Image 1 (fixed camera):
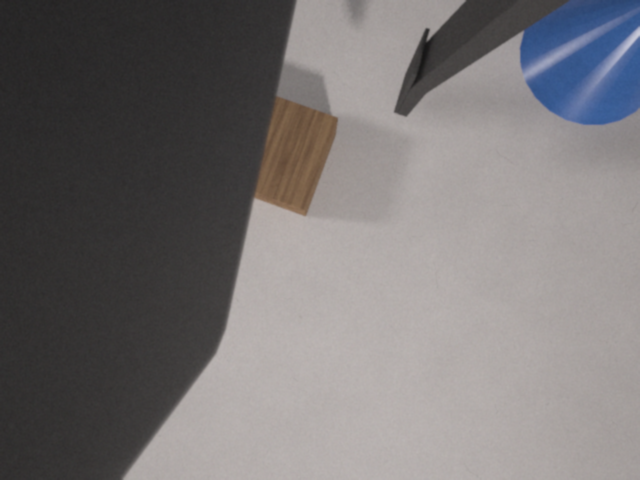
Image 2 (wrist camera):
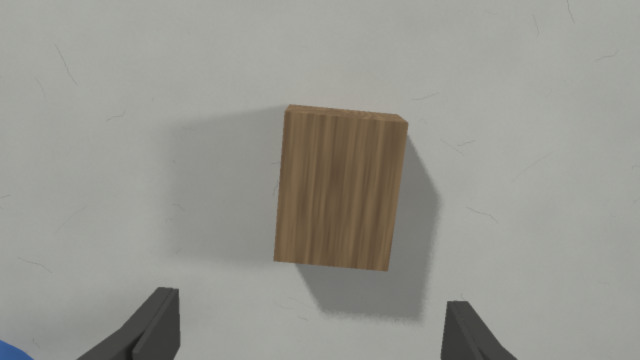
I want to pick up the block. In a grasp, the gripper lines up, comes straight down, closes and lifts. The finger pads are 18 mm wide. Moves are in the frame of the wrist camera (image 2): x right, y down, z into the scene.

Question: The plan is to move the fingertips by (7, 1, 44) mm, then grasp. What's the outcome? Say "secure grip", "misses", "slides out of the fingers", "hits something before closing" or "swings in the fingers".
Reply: misses
